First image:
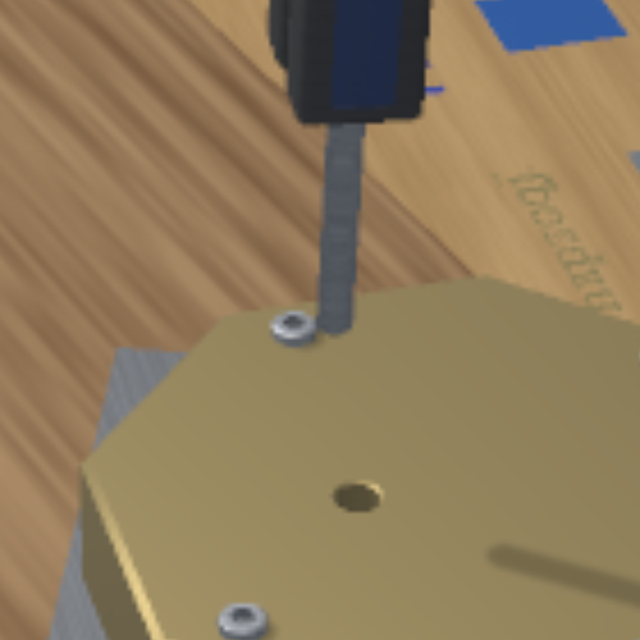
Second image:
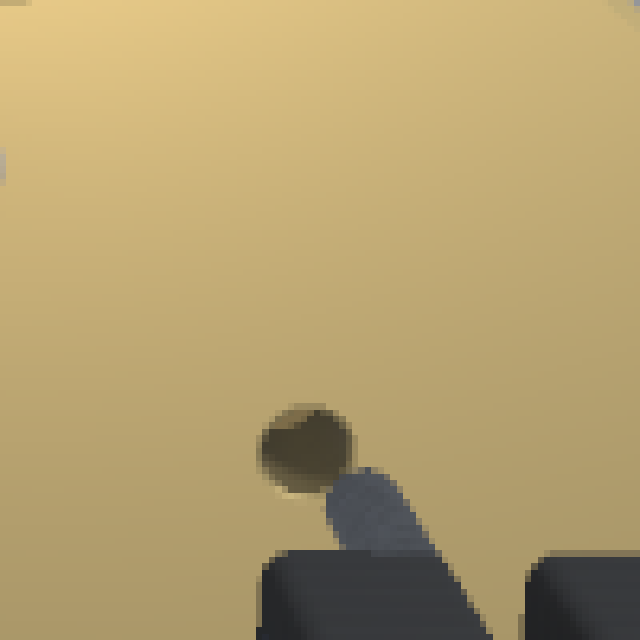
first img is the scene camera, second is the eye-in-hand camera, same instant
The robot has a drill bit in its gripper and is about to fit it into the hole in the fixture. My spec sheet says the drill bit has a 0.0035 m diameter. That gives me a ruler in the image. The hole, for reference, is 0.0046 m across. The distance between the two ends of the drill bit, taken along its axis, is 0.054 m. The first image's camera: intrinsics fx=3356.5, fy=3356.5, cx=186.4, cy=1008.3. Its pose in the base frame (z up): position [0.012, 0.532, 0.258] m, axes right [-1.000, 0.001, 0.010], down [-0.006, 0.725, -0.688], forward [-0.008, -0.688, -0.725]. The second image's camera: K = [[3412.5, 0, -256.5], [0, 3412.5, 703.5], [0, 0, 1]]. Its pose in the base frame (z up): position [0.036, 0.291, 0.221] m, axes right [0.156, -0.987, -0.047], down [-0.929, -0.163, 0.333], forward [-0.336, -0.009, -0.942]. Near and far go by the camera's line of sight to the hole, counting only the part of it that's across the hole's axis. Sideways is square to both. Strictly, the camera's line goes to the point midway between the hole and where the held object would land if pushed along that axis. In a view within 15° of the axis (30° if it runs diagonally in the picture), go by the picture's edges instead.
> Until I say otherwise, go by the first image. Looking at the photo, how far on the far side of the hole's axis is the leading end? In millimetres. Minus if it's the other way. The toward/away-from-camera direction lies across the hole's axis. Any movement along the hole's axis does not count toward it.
-0.6

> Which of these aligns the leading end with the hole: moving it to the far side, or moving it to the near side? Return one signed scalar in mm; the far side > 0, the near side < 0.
0.6

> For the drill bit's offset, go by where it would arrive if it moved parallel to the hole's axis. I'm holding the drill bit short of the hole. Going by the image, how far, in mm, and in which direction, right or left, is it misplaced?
3.2 mm, left

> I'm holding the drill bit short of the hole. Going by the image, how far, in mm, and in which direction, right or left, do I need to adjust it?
3.2 mm, right

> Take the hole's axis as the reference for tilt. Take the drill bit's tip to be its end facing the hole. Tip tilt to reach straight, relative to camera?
3° away from the camera.

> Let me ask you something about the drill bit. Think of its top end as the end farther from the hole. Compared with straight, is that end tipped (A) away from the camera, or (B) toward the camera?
A
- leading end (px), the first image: (334, 327)
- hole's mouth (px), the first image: (357, 496)
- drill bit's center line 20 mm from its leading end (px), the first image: (345, 139)
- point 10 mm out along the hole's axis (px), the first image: (362, 415)
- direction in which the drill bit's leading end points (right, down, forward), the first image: [-0.02, 0.72, 0.69]
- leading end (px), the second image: (361, 503)
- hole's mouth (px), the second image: (306, 453)
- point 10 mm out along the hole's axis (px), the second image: (328, 506)
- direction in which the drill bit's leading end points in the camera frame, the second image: [0.00, -0.35, 0.94]
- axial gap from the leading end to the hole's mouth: 20.6 mm
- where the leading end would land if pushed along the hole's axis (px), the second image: (312, 392)
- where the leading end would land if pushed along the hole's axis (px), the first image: (325, 498)

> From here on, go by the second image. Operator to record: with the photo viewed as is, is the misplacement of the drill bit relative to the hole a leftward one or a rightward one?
Rightward
